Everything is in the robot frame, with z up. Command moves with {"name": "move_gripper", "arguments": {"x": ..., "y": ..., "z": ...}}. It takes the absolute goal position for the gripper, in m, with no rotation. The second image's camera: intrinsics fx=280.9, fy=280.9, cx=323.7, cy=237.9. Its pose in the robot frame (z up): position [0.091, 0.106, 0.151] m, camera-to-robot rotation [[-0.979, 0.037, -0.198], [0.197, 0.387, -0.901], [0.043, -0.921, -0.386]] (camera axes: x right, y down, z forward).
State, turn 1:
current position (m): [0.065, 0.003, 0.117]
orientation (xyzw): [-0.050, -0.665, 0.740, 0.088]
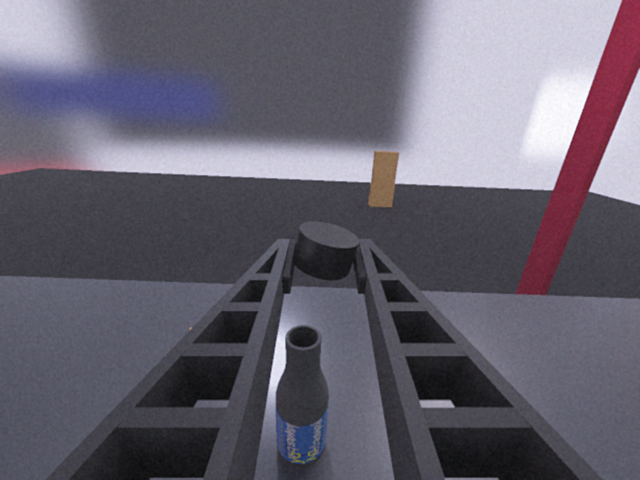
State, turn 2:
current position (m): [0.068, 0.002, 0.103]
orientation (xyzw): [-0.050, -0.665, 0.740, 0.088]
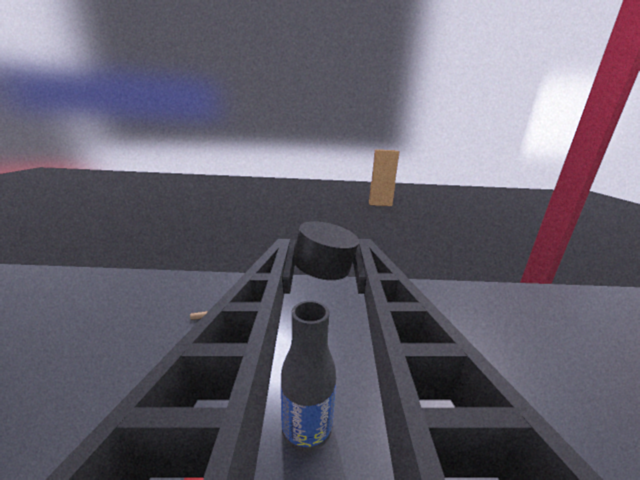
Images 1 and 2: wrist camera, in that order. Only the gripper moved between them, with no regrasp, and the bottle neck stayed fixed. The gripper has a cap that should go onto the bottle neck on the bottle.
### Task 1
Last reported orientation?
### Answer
[-0.050, -0.665, 0.740, 0.088]
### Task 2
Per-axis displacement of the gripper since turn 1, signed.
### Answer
[0.003, -0.001, -0.014]
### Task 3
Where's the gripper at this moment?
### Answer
[0.068, 0.002, 0.103]
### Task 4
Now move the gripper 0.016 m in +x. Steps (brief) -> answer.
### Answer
Now at [0.068, 0.002, 0.103]
Move by [0.016, 0.000, 0.000]
x: 0.068 + 0.016 = 0.084
y: 0.002 + 0.000 = 0.002
z: 0.103 + 0.000 = 0.103
Final answer: {"name": "move_gripper", "arguments": {"x": 0.084, "y": 0.002, "z": 0.103}}
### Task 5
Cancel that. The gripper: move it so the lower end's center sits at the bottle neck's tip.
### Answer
{"name": "move_gripper", "arguments": {"x": 0.071, "y": -0.002, "z": 0.078}}
